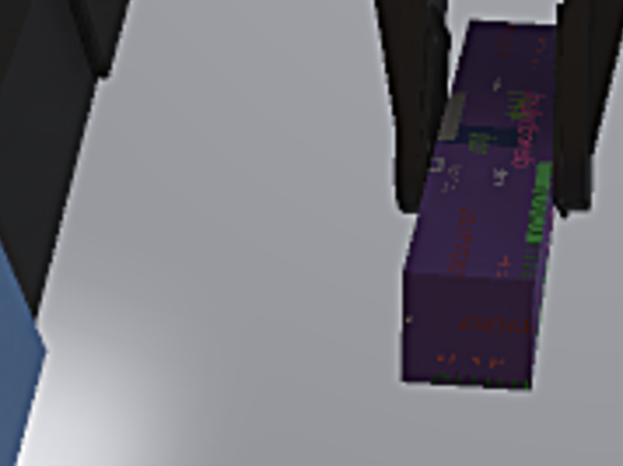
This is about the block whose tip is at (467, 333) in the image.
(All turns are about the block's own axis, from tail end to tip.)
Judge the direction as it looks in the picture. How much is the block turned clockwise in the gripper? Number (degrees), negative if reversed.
5.3
